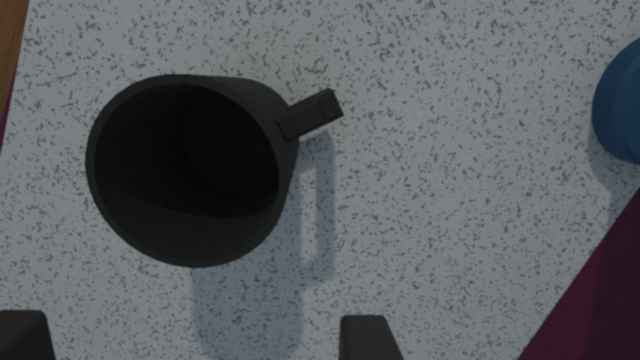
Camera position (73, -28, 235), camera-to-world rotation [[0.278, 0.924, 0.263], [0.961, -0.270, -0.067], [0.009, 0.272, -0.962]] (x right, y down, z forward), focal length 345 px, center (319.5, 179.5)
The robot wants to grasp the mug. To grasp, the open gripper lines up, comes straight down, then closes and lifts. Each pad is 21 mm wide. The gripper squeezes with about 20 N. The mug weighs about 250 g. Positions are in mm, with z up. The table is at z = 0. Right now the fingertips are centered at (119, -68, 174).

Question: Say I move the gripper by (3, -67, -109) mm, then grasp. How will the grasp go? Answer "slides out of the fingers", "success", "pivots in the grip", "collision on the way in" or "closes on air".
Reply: collision on the way in

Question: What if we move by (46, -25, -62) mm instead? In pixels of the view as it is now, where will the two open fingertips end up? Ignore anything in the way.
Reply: (160, 342) and (302, 344)

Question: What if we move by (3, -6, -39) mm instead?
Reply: (129, 274) and (314, 277)

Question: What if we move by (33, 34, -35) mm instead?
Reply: (274, 327) and (455, 330)

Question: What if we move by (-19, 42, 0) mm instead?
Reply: (209, 217) and (525, 223)

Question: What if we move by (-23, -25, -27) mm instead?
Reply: (0, 234) and (221, 238)

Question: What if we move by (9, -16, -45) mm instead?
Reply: (118, 286) and (291, 288)

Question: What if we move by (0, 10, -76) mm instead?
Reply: (208, 210) and (350, 212)
